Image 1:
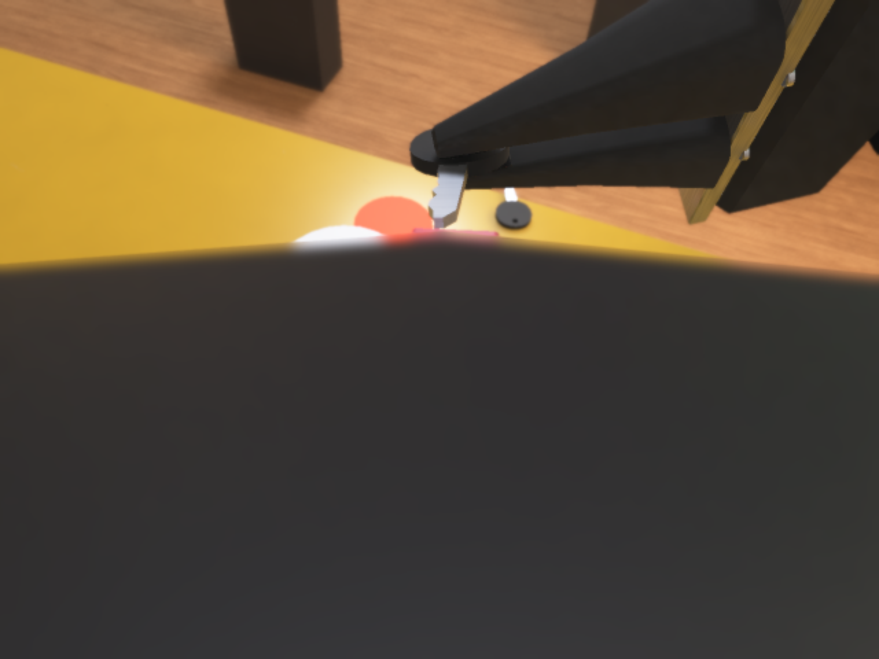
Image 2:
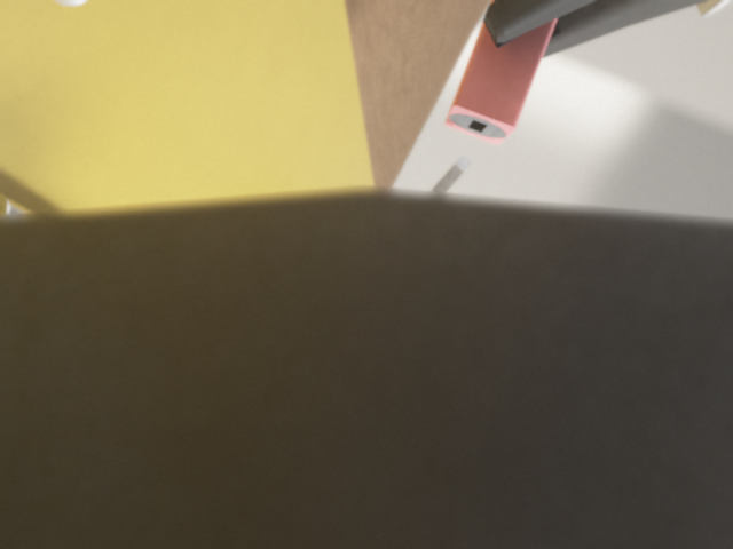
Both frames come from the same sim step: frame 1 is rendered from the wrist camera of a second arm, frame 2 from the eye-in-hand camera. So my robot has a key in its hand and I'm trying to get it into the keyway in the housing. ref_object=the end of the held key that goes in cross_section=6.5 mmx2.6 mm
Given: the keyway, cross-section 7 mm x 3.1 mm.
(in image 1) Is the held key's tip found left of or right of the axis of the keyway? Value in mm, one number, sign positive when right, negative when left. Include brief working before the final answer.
Tip at (438, 223), keyway at (457, 250)
Gap along the axis ≈ 6.0 mm
Pushed straight in, it lands at (434, 246)
Its miss has a component of 24.1 px left
Scale that way ≈ 5.08 px/mm
Offset = 24.1 / 5.08 = 4.7 mm
So: -4.7

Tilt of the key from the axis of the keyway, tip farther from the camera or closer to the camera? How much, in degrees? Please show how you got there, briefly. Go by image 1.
Tip at (438, 223)
30 mm back along its center line: (456, 160)
If it were straight, that would be at (458, 119)
The difference has a component of 34.4 px farther from the camera
At about 3.23 px/mm, that's 34.4 / 3.23 = 10.7 mm
Its rear end leans asin(10.7 / 30) = 21° that way, so its tip points closer to the camera
So: 21° closer
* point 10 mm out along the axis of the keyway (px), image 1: (464, 211)
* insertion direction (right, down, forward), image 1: [-0.15, 0.86, -0.49]
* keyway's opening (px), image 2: (477, 126)
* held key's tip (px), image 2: (466, 158)
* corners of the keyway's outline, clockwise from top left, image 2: (473, 119), (487, 124), (481, 132), (467, 127)
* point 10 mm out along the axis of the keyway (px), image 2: (460, 171)
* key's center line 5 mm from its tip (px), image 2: (451, 176)
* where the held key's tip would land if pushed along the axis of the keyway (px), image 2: (476, 132)
